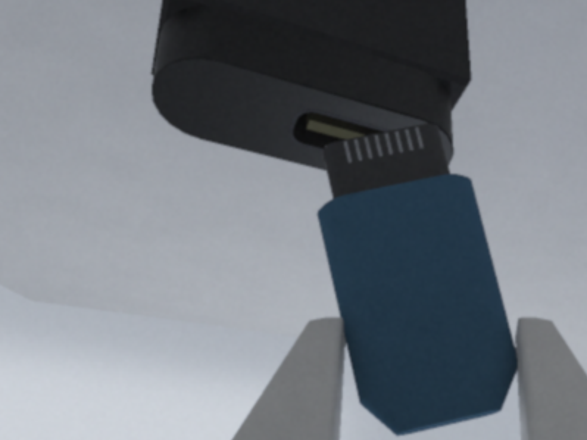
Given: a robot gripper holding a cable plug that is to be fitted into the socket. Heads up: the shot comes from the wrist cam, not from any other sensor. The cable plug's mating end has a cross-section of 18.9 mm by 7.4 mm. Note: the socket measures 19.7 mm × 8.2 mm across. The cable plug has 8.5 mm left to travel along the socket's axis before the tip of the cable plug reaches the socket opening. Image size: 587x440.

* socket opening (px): (350, 139)
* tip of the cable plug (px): (380, 142)
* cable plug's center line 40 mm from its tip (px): (439, 382)
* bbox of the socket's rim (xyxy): [292, 112, 406, 164]
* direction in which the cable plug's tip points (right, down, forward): [-0.23, -0.96, 0.16]
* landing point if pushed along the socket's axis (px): (380, 102)
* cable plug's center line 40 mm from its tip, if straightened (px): (381, 367)

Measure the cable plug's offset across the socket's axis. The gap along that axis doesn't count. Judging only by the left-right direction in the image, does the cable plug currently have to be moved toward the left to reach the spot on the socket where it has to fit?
Yes

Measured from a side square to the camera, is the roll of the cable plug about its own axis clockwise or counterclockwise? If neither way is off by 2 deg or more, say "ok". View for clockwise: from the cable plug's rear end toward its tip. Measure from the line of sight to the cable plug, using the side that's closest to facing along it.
clockwise

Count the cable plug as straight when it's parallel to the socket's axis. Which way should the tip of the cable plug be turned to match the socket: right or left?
Right

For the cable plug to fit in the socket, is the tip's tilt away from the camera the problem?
No

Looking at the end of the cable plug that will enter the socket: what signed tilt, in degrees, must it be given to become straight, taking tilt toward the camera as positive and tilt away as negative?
-15.1°

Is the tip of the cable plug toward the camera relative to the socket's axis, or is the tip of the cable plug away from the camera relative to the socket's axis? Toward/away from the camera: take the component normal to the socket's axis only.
toward

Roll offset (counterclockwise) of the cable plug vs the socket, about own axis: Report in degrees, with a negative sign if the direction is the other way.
22.8
